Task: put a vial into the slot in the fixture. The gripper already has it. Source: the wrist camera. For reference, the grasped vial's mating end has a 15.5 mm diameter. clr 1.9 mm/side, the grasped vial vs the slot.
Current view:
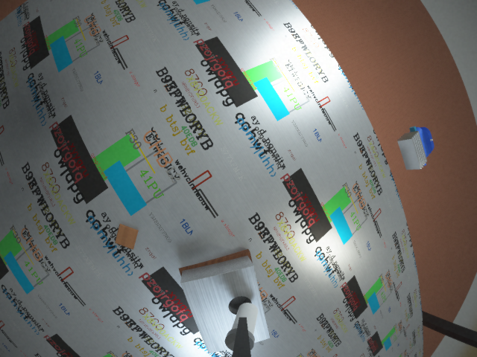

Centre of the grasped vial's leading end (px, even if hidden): (248, 310)
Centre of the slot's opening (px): (240, 305)
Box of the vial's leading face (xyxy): [239, 302, 257, 316]
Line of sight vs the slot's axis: 35 degrees
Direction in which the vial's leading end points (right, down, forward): [0.16, 0.00, 0.99]
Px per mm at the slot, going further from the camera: 1.0
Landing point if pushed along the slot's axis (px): (246, 305)
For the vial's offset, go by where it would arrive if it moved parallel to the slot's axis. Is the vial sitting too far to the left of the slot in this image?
No
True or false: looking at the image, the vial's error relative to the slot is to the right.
True
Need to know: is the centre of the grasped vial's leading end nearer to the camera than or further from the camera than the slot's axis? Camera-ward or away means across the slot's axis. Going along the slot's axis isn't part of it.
Further
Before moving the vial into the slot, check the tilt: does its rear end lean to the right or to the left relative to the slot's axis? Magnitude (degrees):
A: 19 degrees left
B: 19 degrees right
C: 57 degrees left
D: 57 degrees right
A
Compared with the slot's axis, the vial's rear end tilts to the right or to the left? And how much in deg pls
19 degrees left
